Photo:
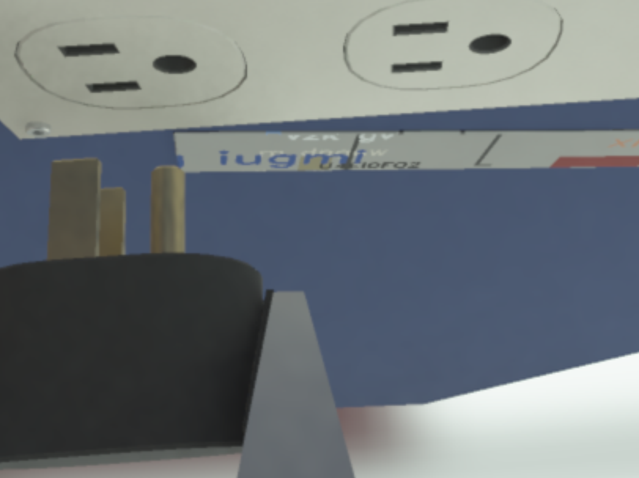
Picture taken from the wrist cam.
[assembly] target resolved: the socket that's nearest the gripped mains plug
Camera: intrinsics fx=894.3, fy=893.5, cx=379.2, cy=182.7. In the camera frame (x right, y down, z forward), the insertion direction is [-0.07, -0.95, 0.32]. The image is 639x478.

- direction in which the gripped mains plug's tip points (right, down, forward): [-0.07, -0.95, 0.32]
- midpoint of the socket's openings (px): (135, 67)
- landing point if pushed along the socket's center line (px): (128, 61)
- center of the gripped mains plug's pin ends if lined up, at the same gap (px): (134, 177)

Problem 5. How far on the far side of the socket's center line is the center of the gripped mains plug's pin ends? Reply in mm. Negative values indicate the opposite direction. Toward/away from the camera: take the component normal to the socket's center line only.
-1.9

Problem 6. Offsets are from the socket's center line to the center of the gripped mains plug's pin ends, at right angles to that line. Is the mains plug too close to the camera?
Yes.

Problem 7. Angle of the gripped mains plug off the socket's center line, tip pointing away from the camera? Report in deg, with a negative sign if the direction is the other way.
0
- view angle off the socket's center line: 64°

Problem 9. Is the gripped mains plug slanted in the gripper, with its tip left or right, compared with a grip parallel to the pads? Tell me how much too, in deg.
3° left
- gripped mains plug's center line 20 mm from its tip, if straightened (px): (124, 311)
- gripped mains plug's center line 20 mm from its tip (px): (124, 311)
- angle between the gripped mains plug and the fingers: 44°
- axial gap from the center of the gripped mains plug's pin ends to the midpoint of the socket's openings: 17.8 mm
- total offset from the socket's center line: 2.2 mm
